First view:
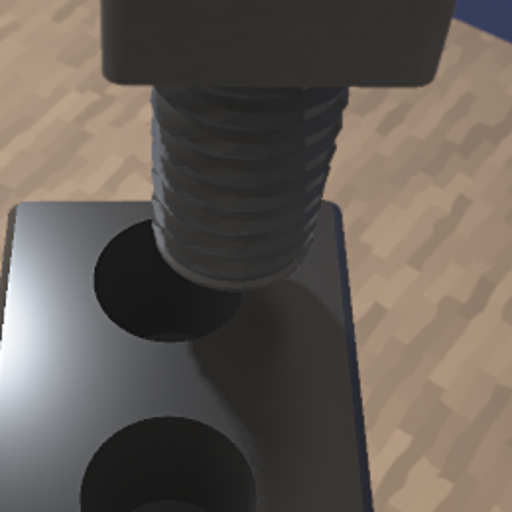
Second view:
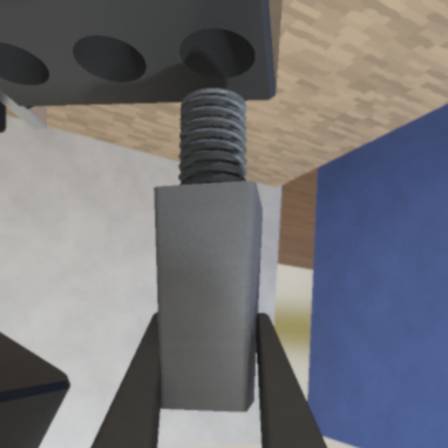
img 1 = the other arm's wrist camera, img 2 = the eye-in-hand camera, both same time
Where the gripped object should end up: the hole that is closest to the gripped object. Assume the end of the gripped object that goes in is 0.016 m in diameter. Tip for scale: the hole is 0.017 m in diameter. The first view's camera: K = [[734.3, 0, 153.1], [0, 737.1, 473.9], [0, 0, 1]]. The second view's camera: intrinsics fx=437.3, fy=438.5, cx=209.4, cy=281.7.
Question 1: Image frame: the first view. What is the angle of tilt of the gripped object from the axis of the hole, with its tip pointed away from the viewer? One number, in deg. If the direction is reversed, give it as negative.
-4
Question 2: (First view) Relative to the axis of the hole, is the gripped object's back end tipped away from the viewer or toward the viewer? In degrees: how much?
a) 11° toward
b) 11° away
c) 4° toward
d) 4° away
d
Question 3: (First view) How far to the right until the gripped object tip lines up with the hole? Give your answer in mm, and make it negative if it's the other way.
-6.2
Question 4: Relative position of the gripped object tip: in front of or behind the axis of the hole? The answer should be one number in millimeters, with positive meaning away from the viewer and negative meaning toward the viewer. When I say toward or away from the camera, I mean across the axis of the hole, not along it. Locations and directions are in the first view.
-1.1
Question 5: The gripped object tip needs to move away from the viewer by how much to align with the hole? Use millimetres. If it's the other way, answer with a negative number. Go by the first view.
1.1
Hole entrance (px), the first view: (170, 277)
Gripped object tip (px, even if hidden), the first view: (232, 234)
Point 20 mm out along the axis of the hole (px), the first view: (169, 125)
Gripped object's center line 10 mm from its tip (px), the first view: (242, 147)
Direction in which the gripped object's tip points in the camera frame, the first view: [0.01, 0.46, 0.89]
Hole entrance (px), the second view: (217, 55)
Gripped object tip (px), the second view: (213, 105)
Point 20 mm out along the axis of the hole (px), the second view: (209, 139)
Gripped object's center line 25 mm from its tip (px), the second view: (212, 208)
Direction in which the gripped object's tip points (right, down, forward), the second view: [0.01, -0.99, 0.13]
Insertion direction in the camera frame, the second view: [0.09, -0.99, 0.14]
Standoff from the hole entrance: 8.3 mm
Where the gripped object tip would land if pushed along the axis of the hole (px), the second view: (216, 72)
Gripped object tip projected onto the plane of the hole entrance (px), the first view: (226, 287)
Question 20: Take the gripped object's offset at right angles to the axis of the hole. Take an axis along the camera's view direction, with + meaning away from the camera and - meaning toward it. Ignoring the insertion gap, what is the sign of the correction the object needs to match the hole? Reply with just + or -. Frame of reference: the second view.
-
